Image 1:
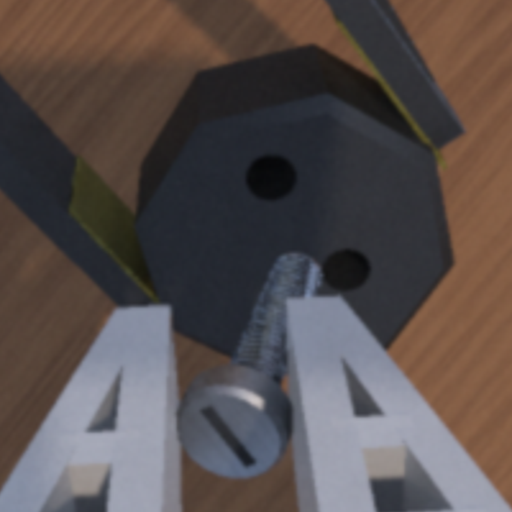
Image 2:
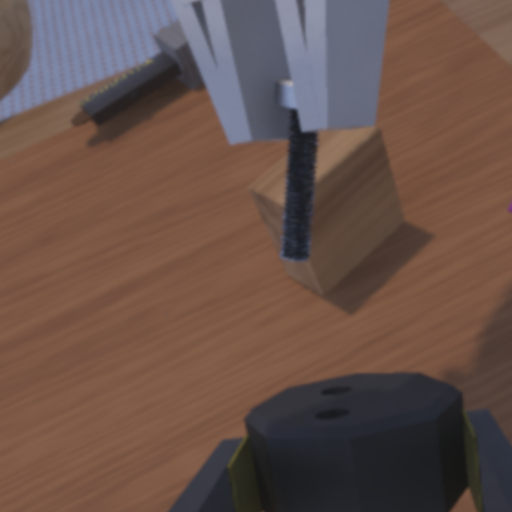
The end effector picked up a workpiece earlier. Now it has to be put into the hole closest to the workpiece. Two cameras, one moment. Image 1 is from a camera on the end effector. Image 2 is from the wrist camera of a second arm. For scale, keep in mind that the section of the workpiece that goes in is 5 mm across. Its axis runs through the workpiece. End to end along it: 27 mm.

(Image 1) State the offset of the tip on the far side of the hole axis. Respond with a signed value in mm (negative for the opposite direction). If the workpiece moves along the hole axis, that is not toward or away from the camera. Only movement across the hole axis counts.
-2.4

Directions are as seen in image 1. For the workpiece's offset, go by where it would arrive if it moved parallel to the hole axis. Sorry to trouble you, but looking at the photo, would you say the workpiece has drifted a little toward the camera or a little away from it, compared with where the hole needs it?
toward

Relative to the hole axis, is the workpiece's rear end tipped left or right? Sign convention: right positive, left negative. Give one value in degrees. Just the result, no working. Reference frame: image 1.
-16.3

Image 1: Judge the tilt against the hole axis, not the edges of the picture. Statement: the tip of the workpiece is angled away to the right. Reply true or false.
true
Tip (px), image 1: x=297, y=273
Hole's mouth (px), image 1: x=271, y=177
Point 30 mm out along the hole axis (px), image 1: x=288, y=309
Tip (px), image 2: x=294, y=257
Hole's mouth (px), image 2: x=332, y=414
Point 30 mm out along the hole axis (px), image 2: x=307, y=239
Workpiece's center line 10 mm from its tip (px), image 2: x=299, y=195
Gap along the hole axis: 27.4 mm
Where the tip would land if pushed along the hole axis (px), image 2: x=318, y=417
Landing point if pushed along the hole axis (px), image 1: x=279, y=158
